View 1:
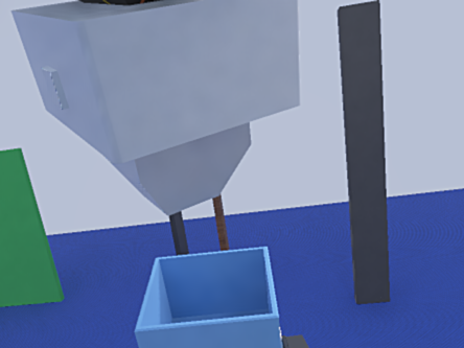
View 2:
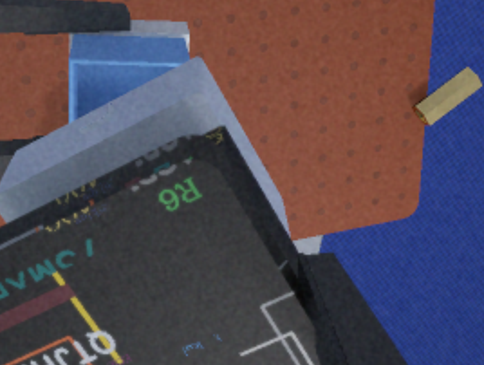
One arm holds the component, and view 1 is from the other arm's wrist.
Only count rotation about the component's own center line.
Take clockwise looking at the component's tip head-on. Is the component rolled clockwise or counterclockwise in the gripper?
clockwise
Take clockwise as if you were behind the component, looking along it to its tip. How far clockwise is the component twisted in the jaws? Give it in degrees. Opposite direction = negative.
-24.6
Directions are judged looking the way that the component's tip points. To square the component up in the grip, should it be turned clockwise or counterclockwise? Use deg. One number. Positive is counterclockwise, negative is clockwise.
-24.6
